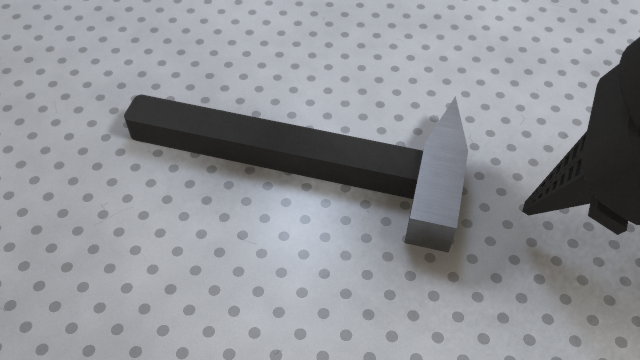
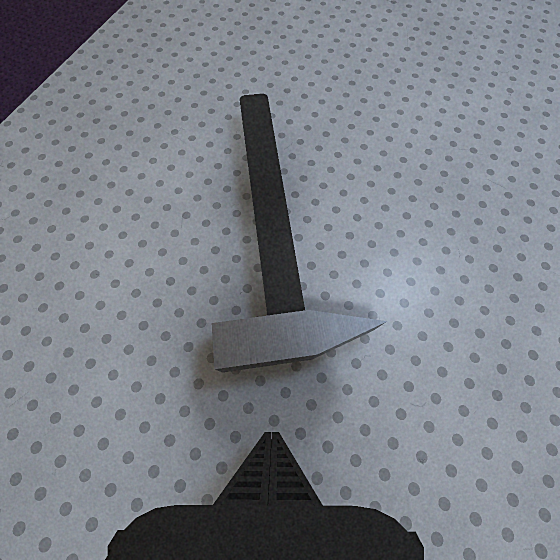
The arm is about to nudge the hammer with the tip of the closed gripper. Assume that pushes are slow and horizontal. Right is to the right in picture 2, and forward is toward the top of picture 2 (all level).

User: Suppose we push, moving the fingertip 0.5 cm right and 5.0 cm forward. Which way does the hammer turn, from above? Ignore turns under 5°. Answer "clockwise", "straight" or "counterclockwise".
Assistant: straight

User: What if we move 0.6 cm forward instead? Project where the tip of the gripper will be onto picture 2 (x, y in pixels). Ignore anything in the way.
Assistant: (272, 423)
